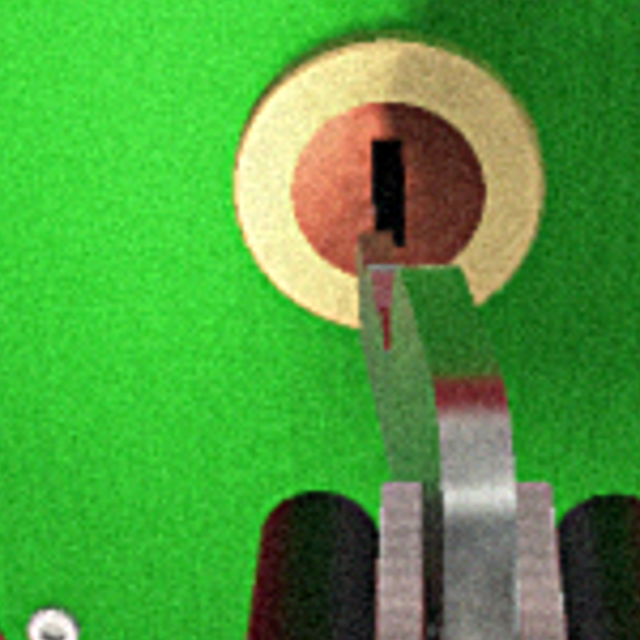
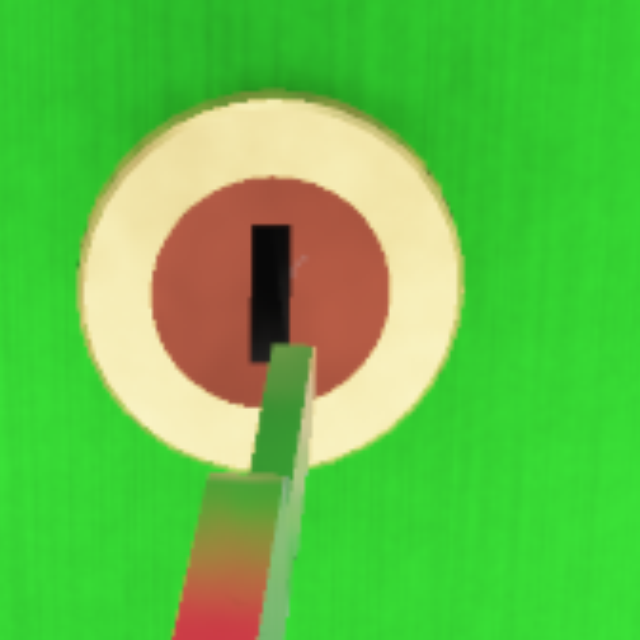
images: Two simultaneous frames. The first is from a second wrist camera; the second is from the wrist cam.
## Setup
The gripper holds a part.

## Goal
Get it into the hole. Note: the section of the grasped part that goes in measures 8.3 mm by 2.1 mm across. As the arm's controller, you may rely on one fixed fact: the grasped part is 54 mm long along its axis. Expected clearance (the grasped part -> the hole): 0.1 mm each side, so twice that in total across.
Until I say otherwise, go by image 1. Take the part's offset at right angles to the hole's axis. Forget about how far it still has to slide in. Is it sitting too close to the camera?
Yes

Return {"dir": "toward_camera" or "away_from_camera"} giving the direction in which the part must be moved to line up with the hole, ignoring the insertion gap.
{"dir": "away_from_camera"}

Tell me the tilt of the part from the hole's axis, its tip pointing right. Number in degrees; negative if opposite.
-6

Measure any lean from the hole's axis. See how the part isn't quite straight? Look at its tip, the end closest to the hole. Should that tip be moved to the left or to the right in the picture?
Right

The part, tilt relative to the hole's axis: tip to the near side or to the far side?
Far side

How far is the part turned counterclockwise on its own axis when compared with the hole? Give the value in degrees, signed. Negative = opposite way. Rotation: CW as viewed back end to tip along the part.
-1
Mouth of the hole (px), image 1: [388, 194]
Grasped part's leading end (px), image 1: [372, 267]
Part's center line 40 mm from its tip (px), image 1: [441, 528]
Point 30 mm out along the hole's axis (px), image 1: [379, 386]
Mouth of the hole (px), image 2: [270, 294]
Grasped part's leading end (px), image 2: [294, 393]
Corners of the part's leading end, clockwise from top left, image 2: [275, 371], [314, 373], [313, 415], [274, 413]
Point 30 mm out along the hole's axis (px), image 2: [292, 477]
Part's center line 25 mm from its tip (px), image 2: [257, 618]
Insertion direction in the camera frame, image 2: [0.02, -0.45, 0.89]
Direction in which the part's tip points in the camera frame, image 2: [0.13, -0.53, 0.84]
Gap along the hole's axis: 14.8 mm
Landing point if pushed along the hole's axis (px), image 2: [283, 310]
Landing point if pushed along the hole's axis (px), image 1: [377, 181]

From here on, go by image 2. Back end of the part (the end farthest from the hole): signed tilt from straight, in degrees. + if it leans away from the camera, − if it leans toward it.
5°

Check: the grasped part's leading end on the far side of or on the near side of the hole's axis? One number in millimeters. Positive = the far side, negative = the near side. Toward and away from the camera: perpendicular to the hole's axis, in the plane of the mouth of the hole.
1.1

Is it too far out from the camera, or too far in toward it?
Too far out from the camera, 1.1 mm.
